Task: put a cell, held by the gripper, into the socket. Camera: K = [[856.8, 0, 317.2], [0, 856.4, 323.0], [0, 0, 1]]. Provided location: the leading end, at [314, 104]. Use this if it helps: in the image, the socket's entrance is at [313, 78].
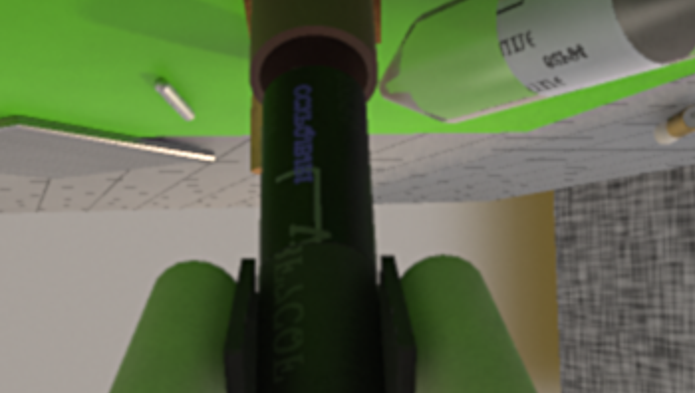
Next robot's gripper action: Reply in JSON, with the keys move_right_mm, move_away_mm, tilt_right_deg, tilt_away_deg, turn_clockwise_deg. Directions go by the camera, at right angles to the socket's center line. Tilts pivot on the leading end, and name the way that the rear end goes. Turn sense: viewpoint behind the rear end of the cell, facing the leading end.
{"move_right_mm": 0.0, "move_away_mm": 0.0, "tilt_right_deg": 0, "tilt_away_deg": 0, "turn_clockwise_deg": 0}
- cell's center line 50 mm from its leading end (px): [320, 353]
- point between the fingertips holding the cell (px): [319, 314]
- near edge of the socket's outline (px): [312, 34]
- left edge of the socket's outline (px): [259, 79]
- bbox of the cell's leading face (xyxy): [262, 63, 366, 140]
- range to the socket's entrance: 16.0 cm
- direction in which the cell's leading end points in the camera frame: [-0.02, -0.85, 0.52]
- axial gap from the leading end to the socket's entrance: 6.4 mm
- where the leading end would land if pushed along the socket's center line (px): [313, 78]
